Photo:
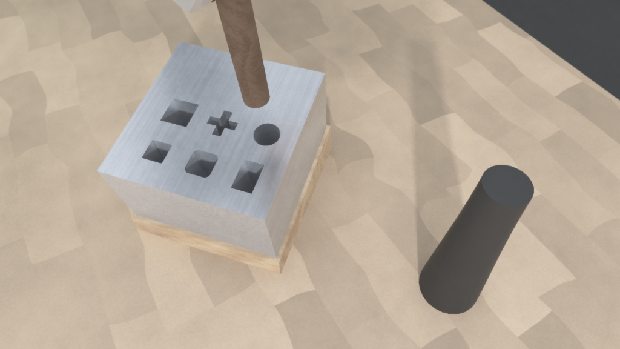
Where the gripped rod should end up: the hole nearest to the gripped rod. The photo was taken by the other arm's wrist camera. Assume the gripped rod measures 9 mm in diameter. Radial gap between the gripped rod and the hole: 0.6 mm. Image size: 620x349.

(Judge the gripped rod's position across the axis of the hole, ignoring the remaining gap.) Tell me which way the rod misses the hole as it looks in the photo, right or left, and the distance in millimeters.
Left, 1 millimeter
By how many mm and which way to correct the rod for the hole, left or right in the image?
1 mm right
